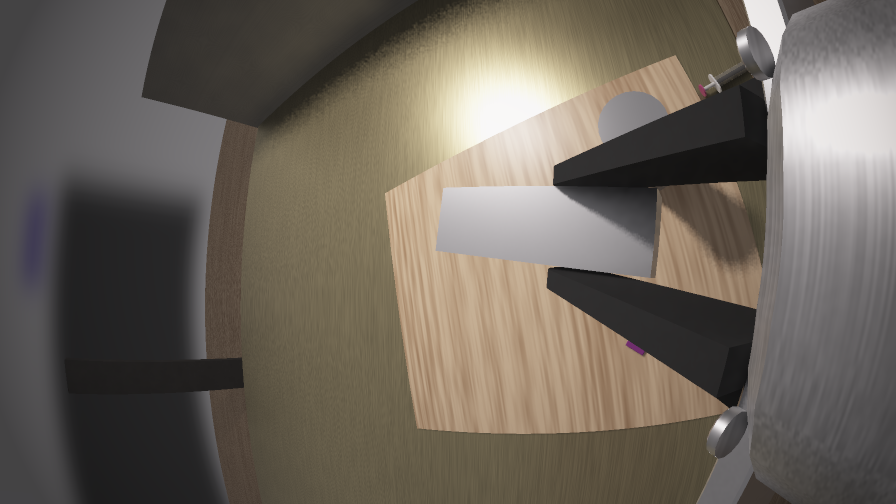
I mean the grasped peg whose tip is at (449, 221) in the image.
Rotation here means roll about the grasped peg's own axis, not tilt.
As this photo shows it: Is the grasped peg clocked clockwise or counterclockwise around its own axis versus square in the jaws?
Clockwise
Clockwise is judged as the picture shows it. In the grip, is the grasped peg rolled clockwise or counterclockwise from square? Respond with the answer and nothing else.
Clockwise
